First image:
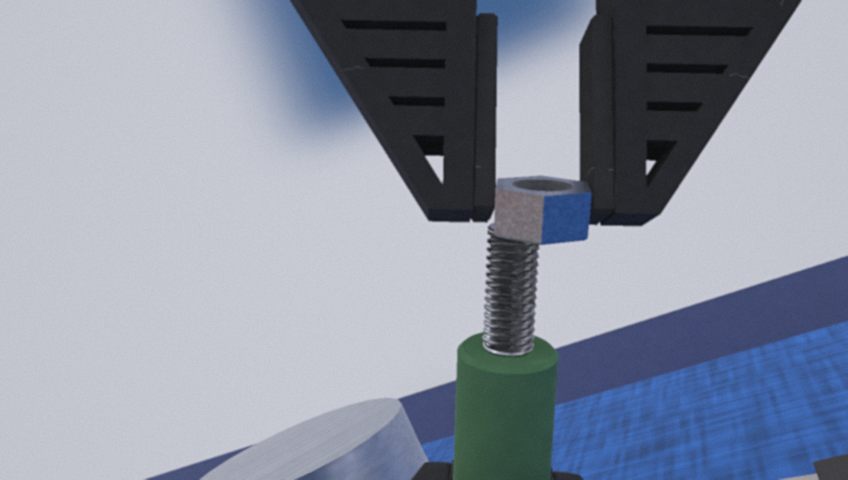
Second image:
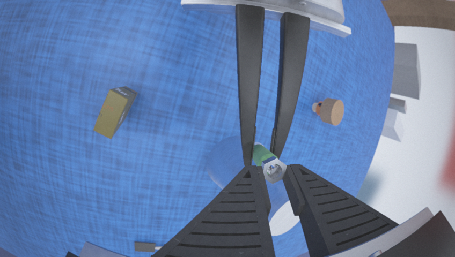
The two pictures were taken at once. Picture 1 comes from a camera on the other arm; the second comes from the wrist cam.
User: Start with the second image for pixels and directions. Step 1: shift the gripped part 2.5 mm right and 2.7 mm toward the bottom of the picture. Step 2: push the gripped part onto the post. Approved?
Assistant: Yes. It's already straight, so go ahead.
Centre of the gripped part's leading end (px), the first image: (539, 232)
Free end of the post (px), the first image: (513, 226)
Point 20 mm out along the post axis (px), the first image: (523, 38)
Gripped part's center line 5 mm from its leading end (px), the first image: (542, 186)
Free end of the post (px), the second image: (276, 173)
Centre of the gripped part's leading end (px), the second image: (271, 167)
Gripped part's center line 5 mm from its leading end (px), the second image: (274, 171)
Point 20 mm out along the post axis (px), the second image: (292, 191)
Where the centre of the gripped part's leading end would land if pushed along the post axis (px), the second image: (271, 167)
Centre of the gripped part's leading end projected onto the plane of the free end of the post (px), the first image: (539, 233)
